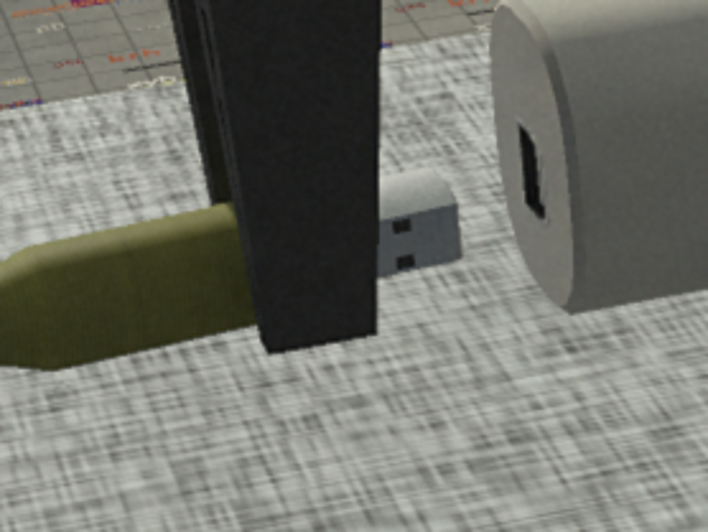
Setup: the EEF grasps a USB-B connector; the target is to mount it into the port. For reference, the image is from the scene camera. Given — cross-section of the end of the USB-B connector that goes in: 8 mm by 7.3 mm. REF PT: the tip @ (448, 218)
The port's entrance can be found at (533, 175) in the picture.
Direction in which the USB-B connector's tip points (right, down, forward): [0.93, -0.17, 0.32]
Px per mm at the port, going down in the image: 10.6
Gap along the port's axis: 9.7 mm
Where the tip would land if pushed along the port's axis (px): (547, 200)
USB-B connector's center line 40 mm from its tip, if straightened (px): (22, 295)
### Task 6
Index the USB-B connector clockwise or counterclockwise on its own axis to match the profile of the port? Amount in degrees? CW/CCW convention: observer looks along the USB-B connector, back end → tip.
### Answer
0°
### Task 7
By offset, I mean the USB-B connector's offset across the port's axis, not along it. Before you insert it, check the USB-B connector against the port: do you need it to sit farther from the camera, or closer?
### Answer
Farther
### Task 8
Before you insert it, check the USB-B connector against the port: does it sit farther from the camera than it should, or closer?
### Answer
Closer
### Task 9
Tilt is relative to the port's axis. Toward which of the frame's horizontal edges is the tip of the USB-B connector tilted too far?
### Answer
Toward the top edge
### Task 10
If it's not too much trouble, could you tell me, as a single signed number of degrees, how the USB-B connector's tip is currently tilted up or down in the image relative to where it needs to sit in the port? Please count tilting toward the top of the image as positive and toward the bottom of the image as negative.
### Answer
+2°
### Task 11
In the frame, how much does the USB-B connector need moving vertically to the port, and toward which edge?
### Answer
2.5 mm, toward the top edge
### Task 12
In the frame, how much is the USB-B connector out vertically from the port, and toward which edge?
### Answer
2.5 mm, toward the bottom edge
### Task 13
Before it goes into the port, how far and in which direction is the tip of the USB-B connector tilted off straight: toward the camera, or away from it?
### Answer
5° away from the camera
